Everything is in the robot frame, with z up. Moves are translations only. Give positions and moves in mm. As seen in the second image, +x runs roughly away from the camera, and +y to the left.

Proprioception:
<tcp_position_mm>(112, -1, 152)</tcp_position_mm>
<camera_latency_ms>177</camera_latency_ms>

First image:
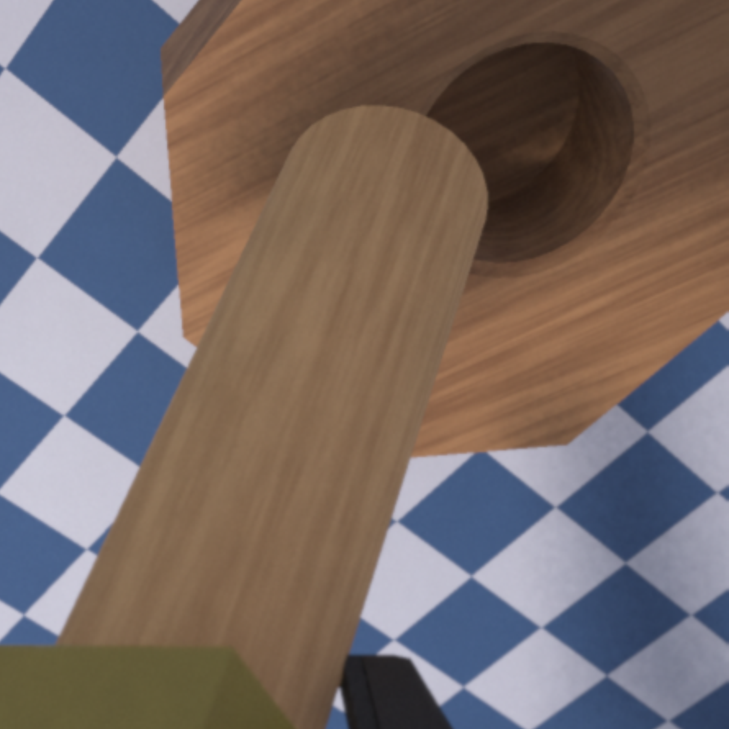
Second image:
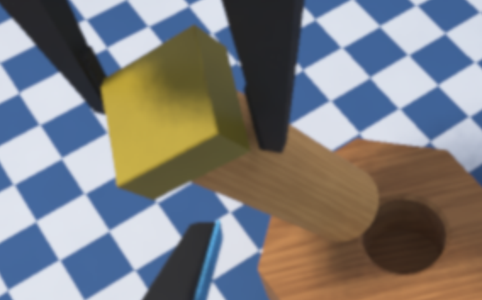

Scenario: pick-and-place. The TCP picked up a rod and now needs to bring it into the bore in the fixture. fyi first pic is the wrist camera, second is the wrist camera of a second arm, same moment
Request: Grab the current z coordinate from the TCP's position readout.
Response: 152 mm
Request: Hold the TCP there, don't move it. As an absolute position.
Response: (112, -1, 152)
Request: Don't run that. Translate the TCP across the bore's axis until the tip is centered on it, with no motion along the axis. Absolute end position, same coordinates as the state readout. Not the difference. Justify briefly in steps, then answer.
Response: Now at (112, -1, 152)
Move by (-6, -25, 0)
x: 112 - 6 = 106
y: -1 - 25 = -26
z: 152 + 0 = 152
Answer: (106, -26, 152)
